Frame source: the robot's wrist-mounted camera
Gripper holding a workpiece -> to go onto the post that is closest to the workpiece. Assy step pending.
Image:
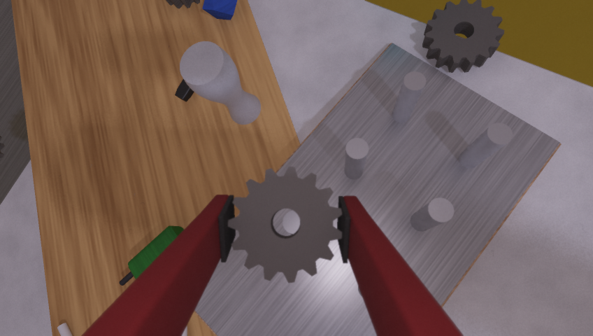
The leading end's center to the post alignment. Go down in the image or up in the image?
up

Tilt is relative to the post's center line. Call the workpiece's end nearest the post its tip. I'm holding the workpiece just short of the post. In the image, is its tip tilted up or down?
Up

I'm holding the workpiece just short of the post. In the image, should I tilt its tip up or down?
Down

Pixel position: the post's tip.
(294, 222)

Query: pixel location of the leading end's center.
(286, 222)

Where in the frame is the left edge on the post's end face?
(282, 222)

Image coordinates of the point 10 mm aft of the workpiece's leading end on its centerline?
(285, 222)

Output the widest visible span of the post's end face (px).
24

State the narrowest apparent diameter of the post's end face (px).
23

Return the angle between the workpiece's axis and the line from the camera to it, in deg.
3

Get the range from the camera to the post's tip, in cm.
17.6 cm

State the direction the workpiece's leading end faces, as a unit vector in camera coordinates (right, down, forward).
[0.00, 0.12, 0.99]

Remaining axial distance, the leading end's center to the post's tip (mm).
Unclear from nearly end-on: roughly 9 to 28 mm. A side view would help.

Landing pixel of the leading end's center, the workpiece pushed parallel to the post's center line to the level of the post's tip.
(290, 226)
